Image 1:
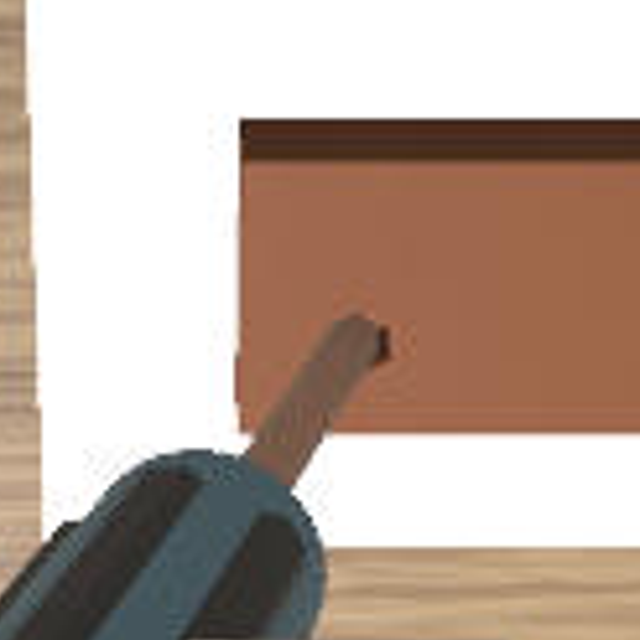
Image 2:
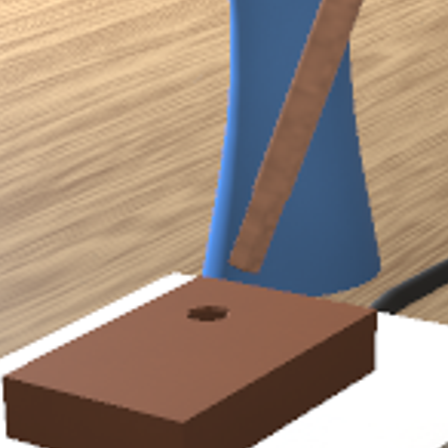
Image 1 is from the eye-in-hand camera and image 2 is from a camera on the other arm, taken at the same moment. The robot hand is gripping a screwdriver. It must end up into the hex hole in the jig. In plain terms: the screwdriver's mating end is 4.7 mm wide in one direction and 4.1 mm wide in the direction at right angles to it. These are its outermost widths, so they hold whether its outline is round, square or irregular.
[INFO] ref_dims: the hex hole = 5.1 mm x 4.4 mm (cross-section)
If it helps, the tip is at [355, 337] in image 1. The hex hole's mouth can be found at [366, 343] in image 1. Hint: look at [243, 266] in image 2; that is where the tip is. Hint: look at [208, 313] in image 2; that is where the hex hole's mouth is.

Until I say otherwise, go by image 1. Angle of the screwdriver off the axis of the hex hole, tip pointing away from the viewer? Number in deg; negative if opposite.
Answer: 18
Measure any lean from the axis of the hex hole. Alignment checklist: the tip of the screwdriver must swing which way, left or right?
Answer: left
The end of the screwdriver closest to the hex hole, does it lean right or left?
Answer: It leans right.
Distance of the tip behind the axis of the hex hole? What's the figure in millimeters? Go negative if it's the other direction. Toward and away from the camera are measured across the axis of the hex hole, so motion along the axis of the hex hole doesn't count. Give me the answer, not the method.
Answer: -4.7
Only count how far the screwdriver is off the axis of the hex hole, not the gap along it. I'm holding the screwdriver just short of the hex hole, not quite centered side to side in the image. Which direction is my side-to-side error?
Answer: Leftward.
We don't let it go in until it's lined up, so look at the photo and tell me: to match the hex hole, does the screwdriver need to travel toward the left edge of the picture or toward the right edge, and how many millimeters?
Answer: Toward the right edge, 0.8 mm
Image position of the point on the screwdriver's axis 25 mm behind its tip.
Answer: [306, 413]
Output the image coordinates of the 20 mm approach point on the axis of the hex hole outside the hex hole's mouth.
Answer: [378, 464]
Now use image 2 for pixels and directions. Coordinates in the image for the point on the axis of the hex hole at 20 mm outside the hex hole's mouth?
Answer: [205, 163]
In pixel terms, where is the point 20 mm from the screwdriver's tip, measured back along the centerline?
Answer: [299, 117]
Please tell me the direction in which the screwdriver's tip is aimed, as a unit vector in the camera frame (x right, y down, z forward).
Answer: [-0.24, 0.85, 0.47]
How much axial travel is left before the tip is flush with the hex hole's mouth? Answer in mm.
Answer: 6.7 mm
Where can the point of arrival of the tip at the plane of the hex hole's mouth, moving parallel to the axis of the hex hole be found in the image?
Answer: [244, 315]
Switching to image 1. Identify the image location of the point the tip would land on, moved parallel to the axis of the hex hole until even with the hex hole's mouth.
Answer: [352, 299]
